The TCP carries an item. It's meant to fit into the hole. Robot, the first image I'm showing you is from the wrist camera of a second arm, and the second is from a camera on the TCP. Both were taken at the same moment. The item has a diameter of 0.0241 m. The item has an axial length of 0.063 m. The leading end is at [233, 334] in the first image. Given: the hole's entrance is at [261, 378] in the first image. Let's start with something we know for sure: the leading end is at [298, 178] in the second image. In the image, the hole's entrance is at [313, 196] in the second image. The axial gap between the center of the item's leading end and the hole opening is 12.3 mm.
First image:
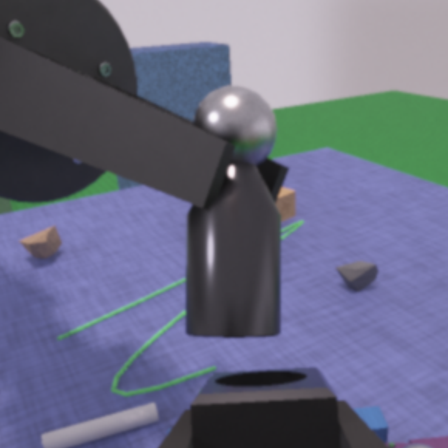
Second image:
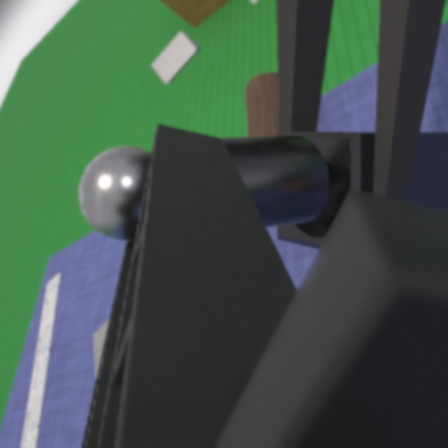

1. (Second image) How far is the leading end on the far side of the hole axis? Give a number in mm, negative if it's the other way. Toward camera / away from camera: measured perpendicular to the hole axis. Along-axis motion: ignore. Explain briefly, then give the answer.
The second image: leading end at [298, 178], hole at [313, 196]
The first image: leading end at [233, 334], hole at [261, 378]
Let g be the gap along the axis, d the offset away from the second image's camera, and s the offset downward in the second image
s ≈ -5.5 mm
In the second image it looks 3.3 mm out along the axis: 0.69 g + 0.72 d + 0.02 s = 3.3
In the first image it looks 11.1 mm out along the axis: 0.99 g + 0.02 d + 0.16 s = 11.1
Solving: g = 12.2 mm, d = -7.0 mm
So: -7.0
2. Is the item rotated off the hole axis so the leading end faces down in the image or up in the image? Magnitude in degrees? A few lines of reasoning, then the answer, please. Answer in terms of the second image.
Leading end at [298, 178]
50 mm back along its center line: [135, 192]
If it were straight, that would be at [141, 189]
The difference has a component of 2.2 px down in the image
At about 4.39 px/mm, that's 2.2 / 4.39 = 0.5 mm
Its back end leans asin(0.5 / 50) = 1° that way, so its leading end points up in the image
So: 1 degree up
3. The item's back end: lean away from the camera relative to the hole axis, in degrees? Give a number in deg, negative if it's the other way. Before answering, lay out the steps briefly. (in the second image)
Leading end at [298, 178]
50 mm back along its center line: [135, 192]
If it were straight, that would be at [141, 189]
The difference has a component of 6.6 px farther from the camera
At about 2.08 px/mm, that's 6.6 / 2.08 = 3.2 mm
Its back end leans asin(3.2 / 50) = 4° that way, so its leading end points closer to the camera
So: 4
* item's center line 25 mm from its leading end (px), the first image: [234, 235]
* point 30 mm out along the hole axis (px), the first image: [254, 264]
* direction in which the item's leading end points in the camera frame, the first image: [-0.01, 1.00, -0.04]
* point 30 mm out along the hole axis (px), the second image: [235, 204]
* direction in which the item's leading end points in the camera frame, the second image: [0.86, -0.01, 0.51]
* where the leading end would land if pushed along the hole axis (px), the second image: [329, 176]
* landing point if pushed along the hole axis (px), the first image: [235, 383]
